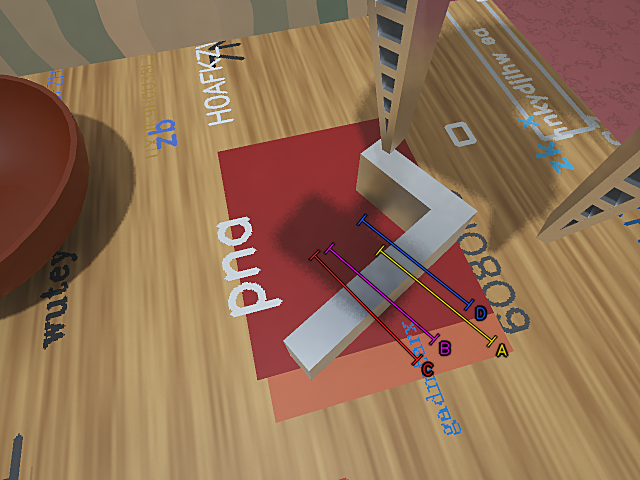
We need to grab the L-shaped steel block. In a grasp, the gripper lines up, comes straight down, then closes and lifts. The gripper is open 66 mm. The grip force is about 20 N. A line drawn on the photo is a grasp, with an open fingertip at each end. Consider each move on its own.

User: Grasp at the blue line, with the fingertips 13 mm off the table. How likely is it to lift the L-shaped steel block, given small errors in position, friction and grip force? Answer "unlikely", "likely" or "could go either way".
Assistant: likely

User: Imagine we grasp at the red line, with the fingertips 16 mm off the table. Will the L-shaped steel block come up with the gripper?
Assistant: Yes.
